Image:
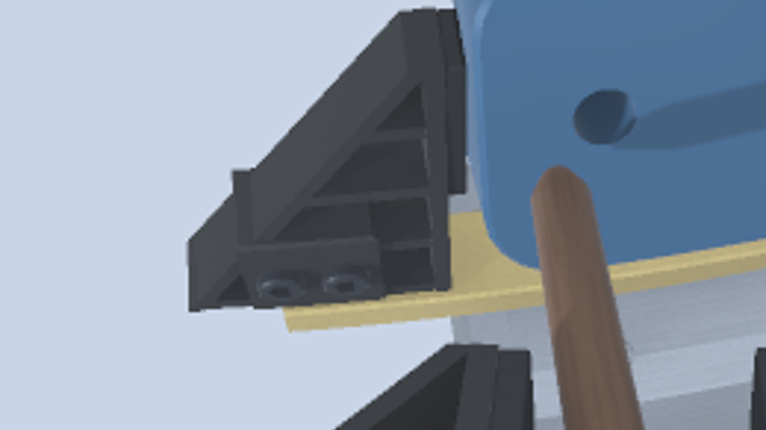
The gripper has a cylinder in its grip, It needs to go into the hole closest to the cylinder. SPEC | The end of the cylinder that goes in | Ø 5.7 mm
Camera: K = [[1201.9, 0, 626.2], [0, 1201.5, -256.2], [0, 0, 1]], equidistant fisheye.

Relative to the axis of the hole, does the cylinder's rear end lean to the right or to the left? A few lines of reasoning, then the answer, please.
Tip at (557, 179)
30 mm back along its center line: (598, 396)
If it were straight, that would be at (638, 392)
The difference has a component of 38.3 px to the left
At about 13.4 px/mm, that's 38.3 / 13.4 = 2.9 mm
Its rear end leans asin(2.9 / 30) = 6° that way, so its tip points to the right
Answer: left
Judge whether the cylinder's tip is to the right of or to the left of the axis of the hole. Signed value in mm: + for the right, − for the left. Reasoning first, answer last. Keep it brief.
Tip at (557, 179), hole at (605, 117)
Gap along the axis ≈ 4.8 mm
Pushed straight in, it lands at (548, 152)
Its miss has a component of 66.3 px to the left
Scale that way ≈ 10.17 px/mm
Offset = 66.3 / 10.17 = 6.5 mm
Answer: -6.5
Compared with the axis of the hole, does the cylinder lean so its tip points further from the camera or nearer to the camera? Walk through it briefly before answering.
Tip at (557, 179)
30 mm back along its center line: (598, 396)
If it were straight, that would be at (638, 392)
The difference has a component of 9.9 px nearer to the camera
At about 8.96 px/mm, that's 9.9 / 8.96 = 1.1 mm
Its rear end leans asin(1.1 / 30) = 2° that way, so its tip points further from the camera
Answer: further
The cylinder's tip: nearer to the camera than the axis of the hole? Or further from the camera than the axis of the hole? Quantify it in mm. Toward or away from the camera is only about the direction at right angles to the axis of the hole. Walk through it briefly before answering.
Tip at (557, 179), hole at (605, 117)
Gap along the axis ≈ 4.8 mm
Pushed straight in, it lands at (548, 152)
Its miss has a component of 12.0 px further from the camera
Scale that way ≈ 8.32 px/mm
Offset = 12.0 / 8.32 = 1.4 mm
Answer: further, 1.4 mm
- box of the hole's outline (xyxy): [573, 89, 636, 145]
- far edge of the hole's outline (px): (615, 142)
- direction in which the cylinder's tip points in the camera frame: [-0.15, -0.23, 0.96]
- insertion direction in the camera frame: [-0.25, -0.23, 0.94]
